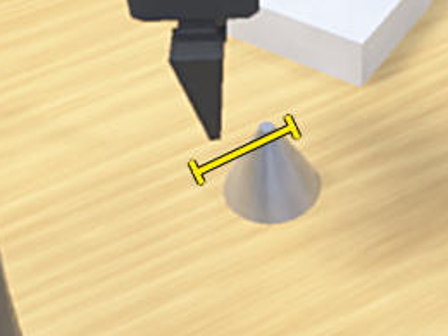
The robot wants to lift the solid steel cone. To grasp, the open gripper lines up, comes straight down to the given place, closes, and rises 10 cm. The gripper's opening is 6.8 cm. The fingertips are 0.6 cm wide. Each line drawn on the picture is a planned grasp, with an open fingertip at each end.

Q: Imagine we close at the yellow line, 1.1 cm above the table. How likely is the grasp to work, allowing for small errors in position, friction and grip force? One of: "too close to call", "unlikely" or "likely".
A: unlikely
